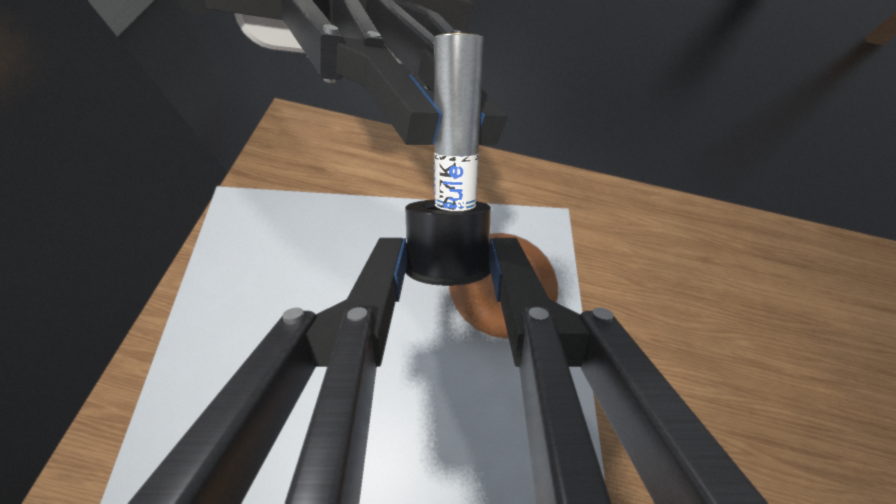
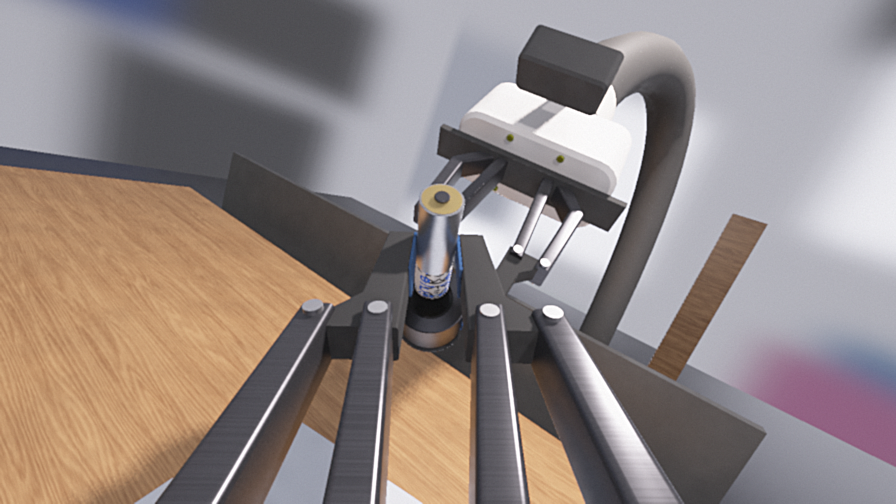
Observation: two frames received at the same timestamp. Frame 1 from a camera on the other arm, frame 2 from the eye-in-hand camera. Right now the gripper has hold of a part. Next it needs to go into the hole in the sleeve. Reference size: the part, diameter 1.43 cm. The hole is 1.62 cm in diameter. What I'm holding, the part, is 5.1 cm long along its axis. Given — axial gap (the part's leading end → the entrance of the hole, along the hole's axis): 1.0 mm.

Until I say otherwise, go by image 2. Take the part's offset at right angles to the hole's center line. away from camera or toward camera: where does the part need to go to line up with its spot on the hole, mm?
toward camera, 6 mm

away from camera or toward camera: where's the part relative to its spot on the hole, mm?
away from camera, 6 mm

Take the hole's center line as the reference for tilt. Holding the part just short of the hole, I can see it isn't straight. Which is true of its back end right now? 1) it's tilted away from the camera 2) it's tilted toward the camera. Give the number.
1

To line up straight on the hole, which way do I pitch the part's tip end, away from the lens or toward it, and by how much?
Away from the lens, 7°

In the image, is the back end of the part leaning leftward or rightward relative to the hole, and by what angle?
Rightward, 3°
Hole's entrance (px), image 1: [447, 205]
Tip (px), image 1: [455, 205]
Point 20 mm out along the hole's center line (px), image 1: [447, 147]
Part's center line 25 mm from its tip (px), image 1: [457, 129]
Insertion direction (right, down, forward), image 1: [0.00, 0.95, 0.30]
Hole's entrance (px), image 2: [430, 297]
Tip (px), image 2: [431, 284]
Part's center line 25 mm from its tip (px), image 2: [436, 247]
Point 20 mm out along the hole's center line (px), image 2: [430, 276]
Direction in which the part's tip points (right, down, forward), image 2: [-0.10, 0.60, 0.79]
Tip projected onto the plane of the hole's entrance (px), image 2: [431, 285]
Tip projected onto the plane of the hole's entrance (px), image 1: [455, 208]
